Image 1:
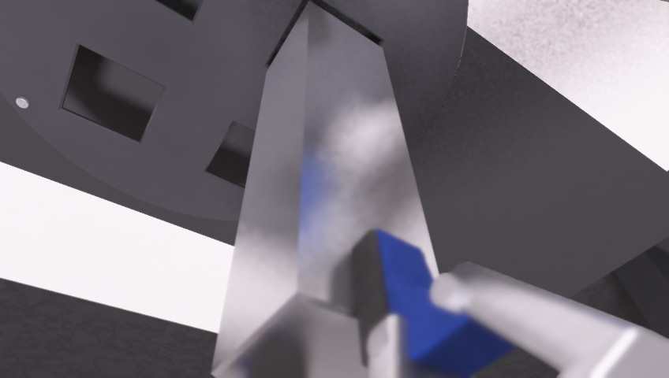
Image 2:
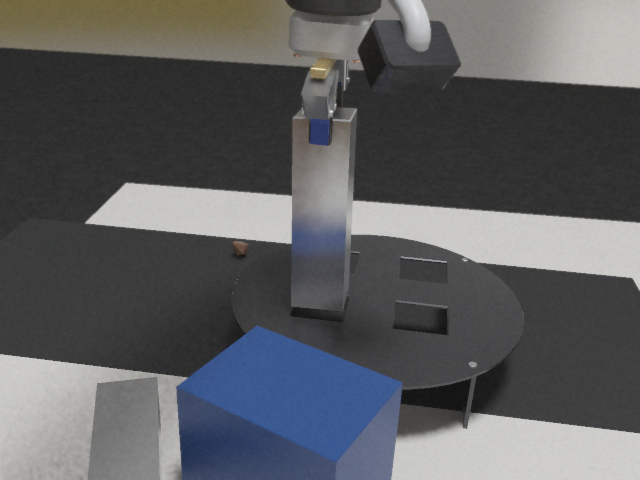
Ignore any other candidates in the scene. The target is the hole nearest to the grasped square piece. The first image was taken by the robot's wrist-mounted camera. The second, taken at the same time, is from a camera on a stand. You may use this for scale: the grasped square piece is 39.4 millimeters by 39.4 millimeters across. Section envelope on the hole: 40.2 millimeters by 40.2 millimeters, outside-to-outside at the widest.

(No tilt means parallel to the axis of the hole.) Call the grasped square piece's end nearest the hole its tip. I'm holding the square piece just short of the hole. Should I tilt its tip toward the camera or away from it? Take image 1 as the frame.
Away from the camera.
